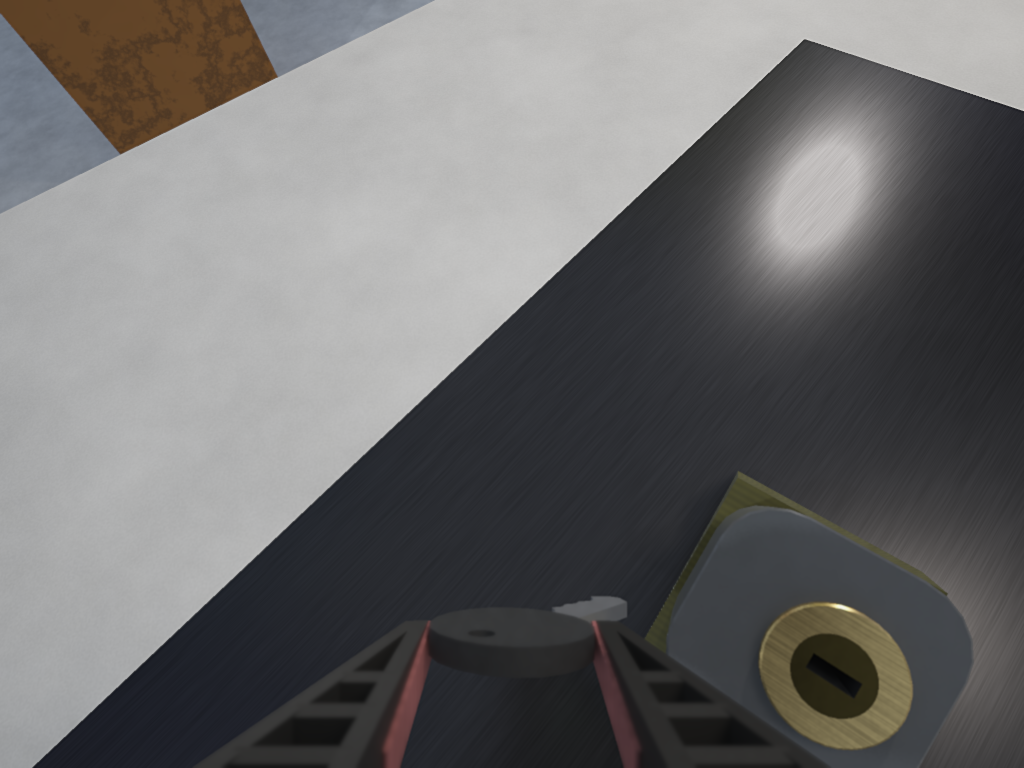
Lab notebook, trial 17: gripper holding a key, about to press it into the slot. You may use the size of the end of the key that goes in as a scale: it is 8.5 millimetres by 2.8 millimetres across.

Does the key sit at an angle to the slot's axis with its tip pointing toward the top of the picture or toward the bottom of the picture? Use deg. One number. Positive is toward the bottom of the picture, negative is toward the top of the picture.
1
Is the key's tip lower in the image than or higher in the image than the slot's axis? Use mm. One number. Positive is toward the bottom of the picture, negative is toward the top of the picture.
-10.5
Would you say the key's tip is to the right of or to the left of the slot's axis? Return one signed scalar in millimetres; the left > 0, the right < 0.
39.5
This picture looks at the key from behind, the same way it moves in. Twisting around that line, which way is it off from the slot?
Counterclockwise.
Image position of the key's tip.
(613, 604)
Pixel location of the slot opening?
(833, 675)
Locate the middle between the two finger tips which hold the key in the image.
(511, 638)
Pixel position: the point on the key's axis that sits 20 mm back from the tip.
(564, 620)
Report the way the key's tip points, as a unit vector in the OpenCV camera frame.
[0.58, 0.17, 0.80]
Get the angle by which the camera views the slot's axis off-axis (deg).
17
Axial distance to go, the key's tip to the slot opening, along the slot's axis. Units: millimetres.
1.8 mm
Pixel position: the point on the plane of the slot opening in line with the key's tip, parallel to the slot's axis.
(614, 602)
